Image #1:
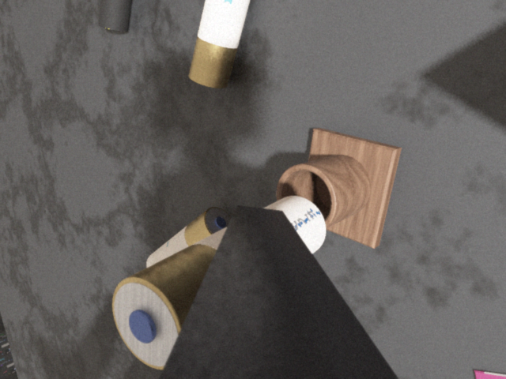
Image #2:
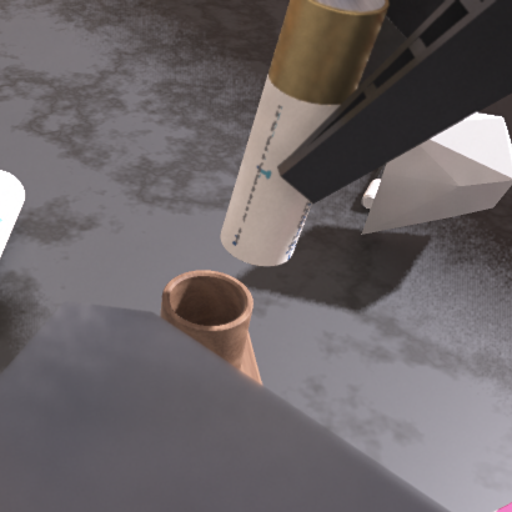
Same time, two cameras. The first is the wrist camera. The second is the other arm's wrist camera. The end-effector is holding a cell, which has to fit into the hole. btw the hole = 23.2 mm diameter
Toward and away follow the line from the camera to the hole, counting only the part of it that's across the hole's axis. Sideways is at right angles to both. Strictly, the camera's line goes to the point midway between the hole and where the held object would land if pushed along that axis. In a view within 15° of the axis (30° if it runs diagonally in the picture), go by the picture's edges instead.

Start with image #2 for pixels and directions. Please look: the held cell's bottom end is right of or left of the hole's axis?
right
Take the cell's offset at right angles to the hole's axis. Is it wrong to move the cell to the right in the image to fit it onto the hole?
Yes
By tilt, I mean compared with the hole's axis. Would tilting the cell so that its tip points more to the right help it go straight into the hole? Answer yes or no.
yes
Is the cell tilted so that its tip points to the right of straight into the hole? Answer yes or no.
no
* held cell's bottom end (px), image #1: [297, 225]
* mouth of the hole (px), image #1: [304, 199]
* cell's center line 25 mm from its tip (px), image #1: [258, 250]
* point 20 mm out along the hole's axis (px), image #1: [273, 210]
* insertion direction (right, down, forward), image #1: [0.64, -0.19, 0.75]
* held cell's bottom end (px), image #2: [256, 243]
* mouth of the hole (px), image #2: [207, 298]
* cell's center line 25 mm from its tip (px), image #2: [282, 168]
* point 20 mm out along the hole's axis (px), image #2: [214, 246]
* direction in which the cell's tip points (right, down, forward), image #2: [-0.11, 0.67, 0.73]
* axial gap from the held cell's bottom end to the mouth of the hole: 21.4 mm
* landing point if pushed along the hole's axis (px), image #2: [245, 299]
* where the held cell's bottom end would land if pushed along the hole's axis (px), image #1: [329, 211]
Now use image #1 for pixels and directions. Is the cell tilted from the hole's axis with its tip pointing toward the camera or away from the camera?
away
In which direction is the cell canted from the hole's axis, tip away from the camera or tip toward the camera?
away
